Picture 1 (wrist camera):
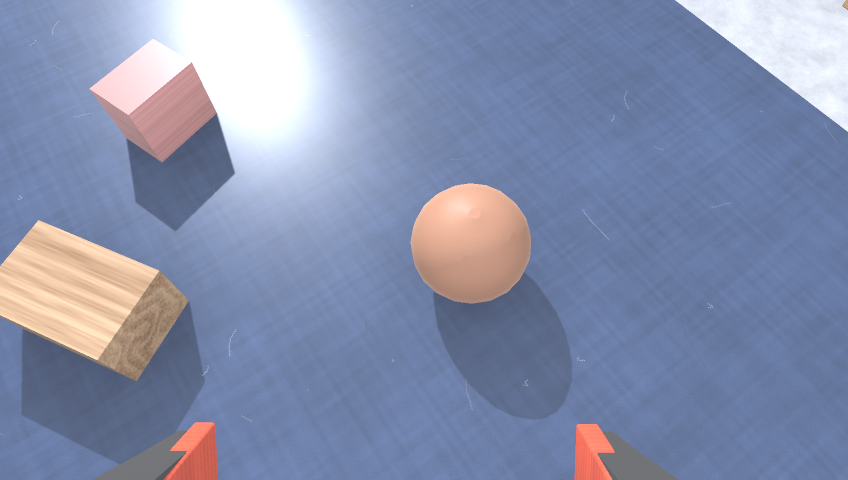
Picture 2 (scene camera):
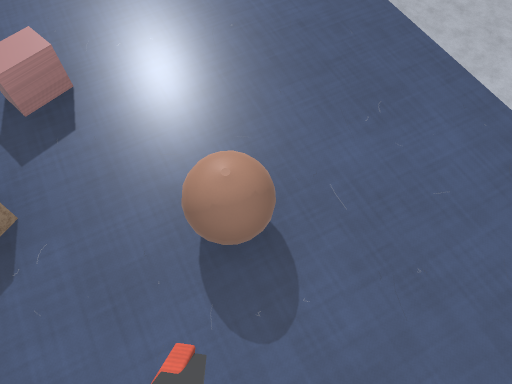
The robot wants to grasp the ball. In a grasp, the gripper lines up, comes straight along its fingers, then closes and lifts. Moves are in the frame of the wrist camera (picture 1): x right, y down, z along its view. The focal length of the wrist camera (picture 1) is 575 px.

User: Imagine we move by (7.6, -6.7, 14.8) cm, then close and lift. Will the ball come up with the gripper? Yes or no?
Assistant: No

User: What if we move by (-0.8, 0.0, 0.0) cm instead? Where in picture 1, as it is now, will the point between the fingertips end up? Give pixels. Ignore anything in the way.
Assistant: (360, 451)

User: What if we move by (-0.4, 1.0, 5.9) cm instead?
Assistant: (393, 414)

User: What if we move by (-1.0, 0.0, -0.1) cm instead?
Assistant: (350, 454)

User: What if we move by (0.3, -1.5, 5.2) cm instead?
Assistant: (412, 339)

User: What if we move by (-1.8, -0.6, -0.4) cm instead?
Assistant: (307, 429)

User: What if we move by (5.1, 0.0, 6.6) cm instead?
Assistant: (558, 378)

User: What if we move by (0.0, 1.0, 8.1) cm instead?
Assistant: (406, 397)
